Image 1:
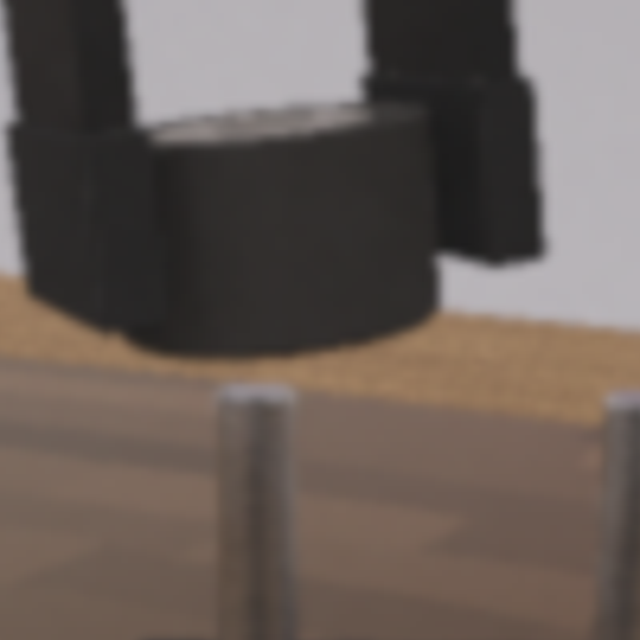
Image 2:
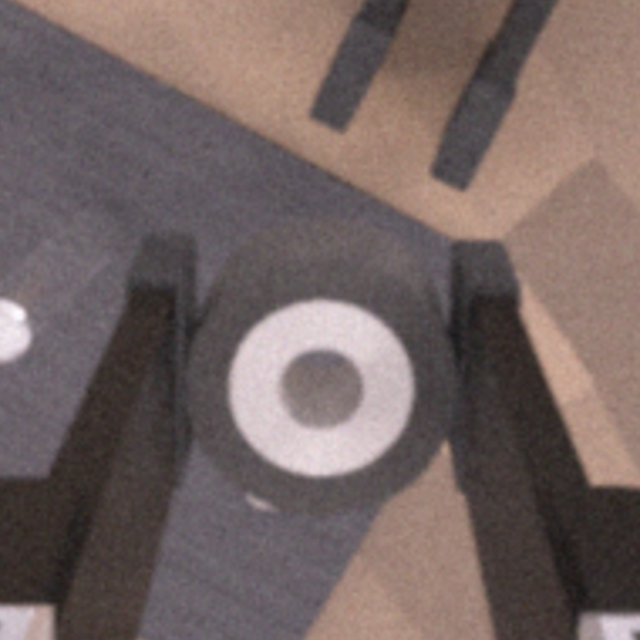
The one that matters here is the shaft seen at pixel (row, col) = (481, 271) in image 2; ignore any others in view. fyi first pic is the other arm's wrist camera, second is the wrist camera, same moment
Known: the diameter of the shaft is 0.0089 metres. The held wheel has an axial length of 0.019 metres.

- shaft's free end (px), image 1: (256, 390)
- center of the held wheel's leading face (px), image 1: (281, 323)
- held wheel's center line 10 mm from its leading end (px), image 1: (271, 218)
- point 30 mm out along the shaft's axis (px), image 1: (255, 113)
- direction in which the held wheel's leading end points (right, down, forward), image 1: [0.09, 0.92, 0.37]
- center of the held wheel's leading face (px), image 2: (322, 332)
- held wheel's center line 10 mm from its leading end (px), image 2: (321, 361)
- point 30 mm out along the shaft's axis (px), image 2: (232, 594)
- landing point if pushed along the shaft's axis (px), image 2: (332, 303)
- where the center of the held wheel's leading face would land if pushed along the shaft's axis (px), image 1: (281, 446)

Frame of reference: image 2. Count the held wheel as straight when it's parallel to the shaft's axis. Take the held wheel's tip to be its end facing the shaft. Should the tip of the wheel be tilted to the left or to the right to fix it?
The tip should be tilted to the right.

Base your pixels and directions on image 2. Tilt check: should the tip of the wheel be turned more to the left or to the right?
right

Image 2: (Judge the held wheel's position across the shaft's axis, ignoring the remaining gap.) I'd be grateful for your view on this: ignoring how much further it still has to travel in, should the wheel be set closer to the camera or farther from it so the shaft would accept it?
farther

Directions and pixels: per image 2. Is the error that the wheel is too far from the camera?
No

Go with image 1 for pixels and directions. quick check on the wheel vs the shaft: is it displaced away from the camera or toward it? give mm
toward the camera, 26.6 mm
